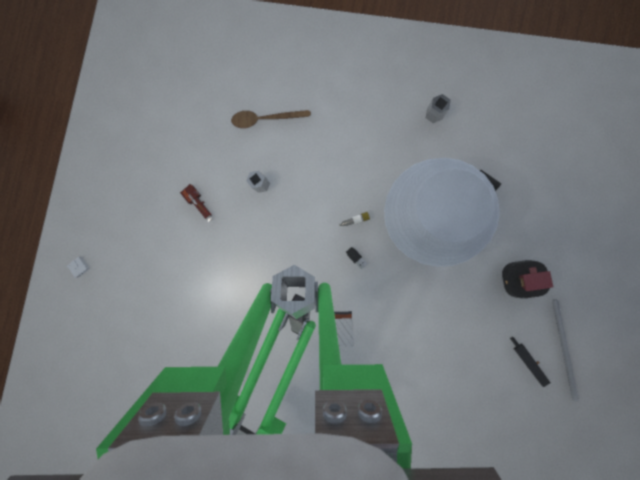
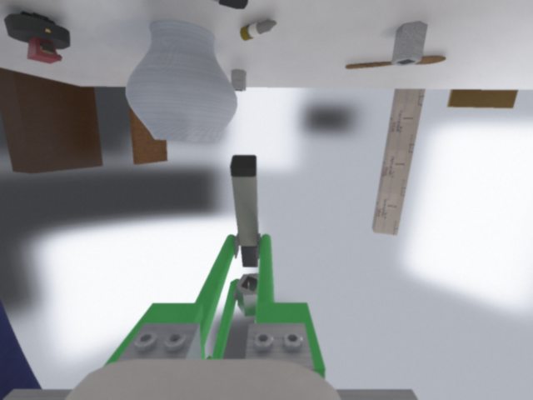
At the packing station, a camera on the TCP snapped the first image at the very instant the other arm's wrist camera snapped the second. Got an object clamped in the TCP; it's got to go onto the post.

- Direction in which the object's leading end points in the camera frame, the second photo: [0.01, -0.85, -0.53]
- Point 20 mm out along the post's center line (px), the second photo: (251, 276)
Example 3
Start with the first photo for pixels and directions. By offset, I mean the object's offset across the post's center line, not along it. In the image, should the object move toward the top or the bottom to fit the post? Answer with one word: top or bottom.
top
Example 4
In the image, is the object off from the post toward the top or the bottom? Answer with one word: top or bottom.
bottom
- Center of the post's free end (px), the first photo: (298, 304)
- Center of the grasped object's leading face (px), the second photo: (250, 283)
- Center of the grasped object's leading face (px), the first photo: (297, 297)
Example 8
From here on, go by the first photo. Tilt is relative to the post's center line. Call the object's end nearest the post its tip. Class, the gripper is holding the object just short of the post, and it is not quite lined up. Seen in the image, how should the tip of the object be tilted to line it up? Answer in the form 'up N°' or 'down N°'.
down 7°
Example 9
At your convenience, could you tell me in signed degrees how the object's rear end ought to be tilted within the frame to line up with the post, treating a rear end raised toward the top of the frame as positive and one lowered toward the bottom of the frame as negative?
+7°
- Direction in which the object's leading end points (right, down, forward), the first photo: [0.00, 0.34, 0.94]
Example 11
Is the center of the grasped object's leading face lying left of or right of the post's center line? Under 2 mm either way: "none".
none
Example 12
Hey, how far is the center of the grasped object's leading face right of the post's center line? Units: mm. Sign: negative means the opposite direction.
-0.4
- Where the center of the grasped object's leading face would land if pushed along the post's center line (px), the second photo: (249, 264)
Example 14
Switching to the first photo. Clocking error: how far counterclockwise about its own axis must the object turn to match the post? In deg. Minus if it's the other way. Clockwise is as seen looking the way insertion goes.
-25
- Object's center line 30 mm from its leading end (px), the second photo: (251, 304)
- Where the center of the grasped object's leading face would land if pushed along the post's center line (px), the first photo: (298, 307)
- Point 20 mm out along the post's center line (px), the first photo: (298, 296)
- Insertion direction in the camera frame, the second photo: [0.00, -0.77, -0.63]
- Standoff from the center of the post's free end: 27.0 mm
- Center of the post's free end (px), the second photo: (250, 262)
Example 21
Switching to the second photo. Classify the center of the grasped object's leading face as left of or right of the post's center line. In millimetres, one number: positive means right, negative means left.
-1.1
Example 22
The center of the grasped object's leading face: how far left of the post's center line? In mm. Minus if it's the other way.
+1.1
